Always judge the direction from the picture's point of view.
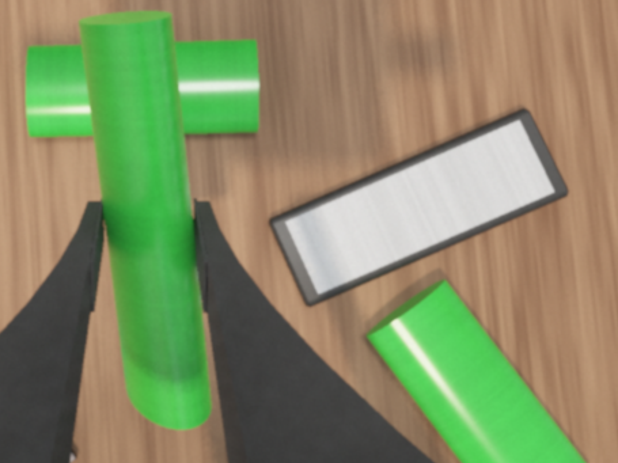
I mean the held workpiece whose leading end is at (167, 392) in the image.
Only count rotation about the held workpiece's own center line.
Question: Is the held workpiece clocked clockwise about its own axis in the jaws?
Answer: No

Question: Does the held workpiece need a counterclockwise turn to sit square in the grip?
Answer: No
